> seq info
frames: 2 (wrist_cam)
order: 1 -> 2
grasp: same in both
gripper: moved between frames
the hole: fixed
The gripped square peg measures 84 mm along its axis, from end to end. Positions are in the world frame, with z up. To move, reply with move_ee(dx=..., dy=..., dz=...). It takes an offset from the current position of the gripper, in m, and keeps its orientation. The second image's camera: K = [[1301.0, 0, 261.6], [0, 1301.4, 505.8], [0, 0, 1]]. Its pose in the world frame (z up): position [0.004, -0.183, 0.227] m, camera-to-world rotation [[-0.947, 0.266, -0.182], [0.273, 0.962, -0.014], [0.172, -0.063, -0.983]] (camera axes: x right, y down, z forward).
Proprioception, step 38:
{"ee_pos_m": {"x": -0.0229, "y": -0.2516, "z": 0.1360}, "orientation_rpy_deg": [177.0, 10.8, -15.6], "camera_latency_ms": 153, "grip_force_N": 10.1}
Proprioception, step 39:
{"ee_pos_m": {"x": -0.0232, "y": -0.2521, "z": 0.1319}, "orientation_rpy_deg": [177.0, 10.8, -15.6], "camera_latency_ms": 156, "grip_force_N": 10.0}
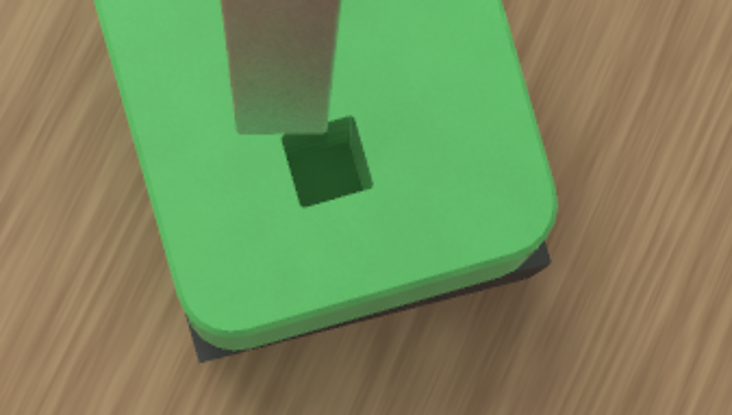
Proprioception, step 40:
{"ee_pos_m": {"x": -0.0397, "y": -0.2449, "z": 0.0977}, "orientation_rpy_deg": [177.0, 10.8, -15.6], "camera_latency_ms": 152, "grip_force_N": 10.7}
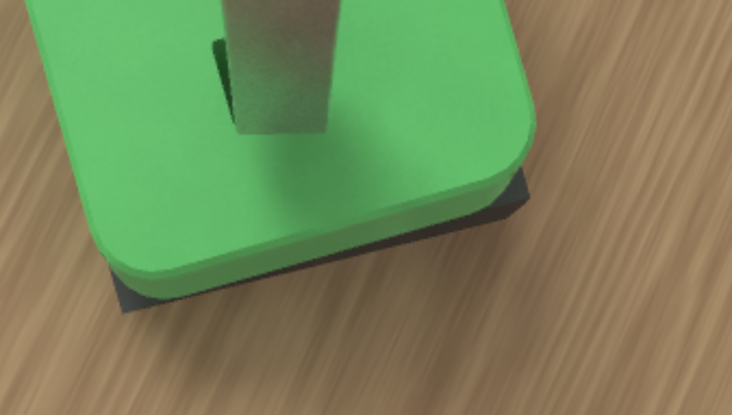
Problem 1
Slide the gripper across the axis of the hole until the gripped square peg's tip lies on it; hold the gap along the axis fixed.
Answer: move_ee(dx=0.0010, dy=-0.0057, dz=-0.0002)

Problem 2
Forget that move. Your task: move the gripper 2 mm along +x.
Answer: move_ee(dx=0.0020, dy=0.0000, dz=0.0000)

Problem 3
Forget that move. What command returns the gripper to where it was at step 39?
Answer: move_ee(dx=0.0165, dy=-0.0072, dz=0.0342)
